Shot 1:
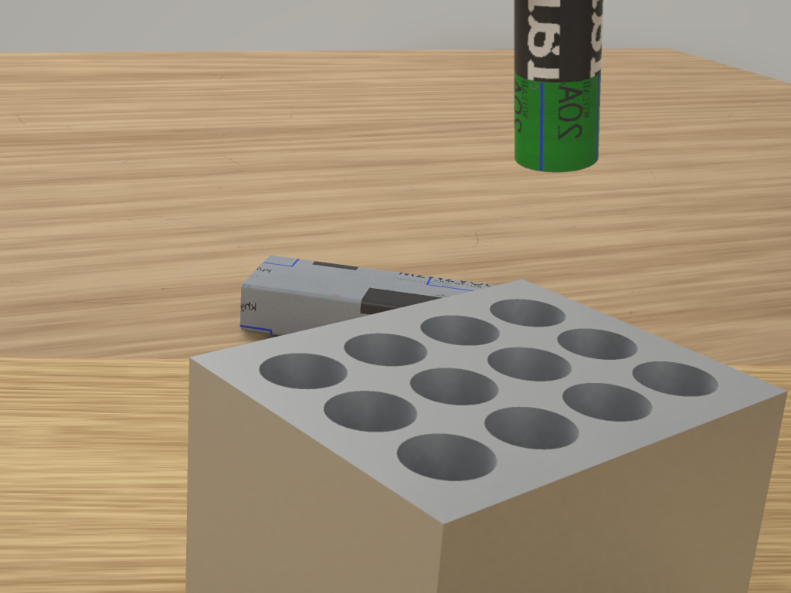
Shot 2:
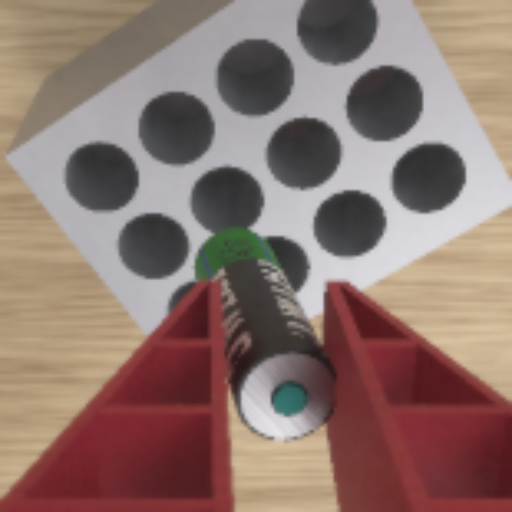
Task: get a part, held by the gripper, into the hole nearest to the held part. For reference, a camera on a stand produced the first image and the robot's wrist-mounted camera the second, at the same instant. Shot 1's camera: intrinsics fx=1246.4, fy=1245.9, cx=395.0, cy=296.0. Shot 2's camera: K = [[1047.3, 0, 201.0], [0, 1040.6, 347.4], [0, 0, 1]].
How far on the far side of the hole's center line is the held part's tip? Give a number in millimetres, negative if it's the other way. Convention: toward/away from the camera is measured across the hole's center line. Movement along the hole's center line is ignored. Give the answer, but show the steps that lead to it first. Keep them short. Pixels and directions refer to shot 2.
Shot 2: tip at [233, 265], hole at [226, 201]
Shot 1: tip at [556, 159], hole at [529, 363]
Let g be the gap along the axis, d the offset away from shot 2's camera, and s the offset to the right in shot 2
s ≈ 0.7 mm
In shot 2 it looks 11.3 mm out along the axis: 0.37 g + 0.93 d = 11.3
In shot 1 it looks 35.2 mm out along the axis: 0.92 g + 0.37 d - 0.12 s = 35.2
Solving: g = 39.8 mm, d = -3.7 mm
Answer: -3.7
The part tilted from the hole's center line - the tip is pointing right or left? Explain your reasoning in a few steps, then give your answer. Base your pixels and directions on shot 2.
Tip at [233, 265]
50 mm back along its center line: [288, 396]
If it were straight, that would be at [242, 420]
The difference has a component of 46.8 px right
At about 7.45 px/mm, that's 46.8 / 7.45 = 6.3 mm
Its tail end leans asin(6.3 / 50) = 7° that way, so its tip points left
Answer: Left
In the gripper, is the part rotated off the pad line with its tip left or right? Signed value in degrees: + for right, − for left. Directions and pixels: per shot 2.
-7
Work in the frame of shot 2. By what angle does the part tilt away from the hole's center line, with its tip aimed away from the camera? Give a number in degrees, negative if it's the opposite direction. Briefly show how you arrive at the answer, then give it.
Tip at [233, 265]
50 mm back along its center line: [288, 396]
If it were straight, that would be at [242, 420]
The difference has a component of 20.1 px closer to the camera
At about 6.22 px/mm, that's 20.1 / 6.22 = 3.2 mm
Its tail end leans asin(3.2 / 50) = 4° that way, so its tip points farther from the camera
Answer: 4
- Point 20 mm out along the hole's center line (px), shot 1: [541, 261]
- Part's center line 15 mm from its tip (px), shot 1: [557, 74]
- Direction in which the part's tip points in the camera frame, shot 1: [0.04, 0.90, 0.43]
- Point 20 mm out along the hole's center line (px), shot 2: [228, 239]
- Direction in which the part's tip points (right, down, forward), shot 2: [-0.12, -0.42, 0.90]
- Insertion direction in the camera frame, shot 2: [0.00, -0.49, 0.87]
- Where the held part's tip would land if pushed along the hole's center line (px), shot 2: [229, 186]
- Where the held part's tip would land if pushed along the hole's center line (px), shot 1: [530, 371]
